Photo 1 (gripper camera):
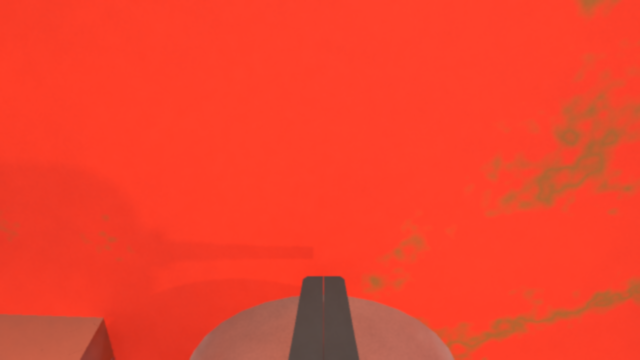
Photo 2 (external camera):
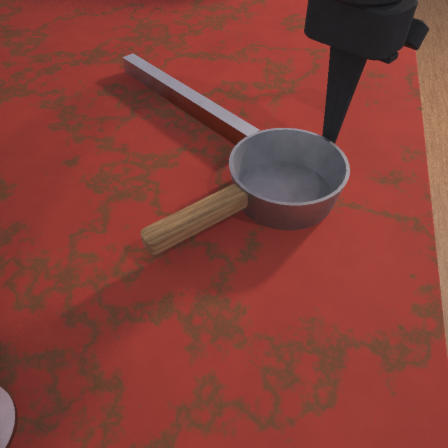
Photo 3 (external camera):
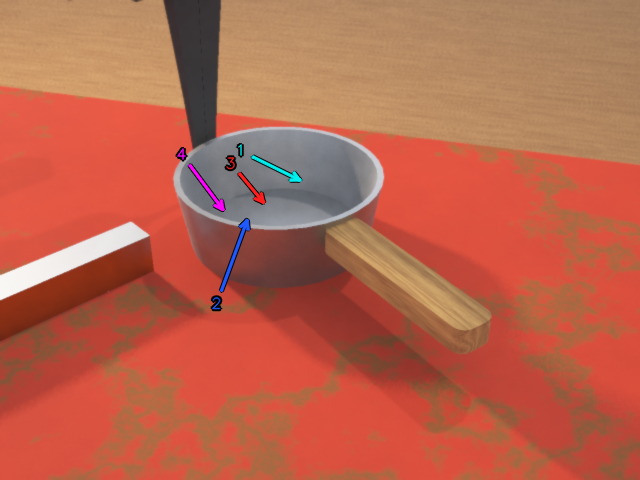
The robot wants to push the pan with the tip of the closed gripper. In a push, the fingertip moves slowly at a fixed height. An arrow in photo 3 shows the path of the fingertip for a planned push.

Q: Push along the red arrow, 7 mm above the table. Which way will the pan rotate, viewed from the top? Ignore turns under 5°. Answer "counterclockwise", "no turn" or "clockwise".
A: no turn

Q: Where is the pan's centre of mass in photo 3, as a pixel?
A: [288, 219]
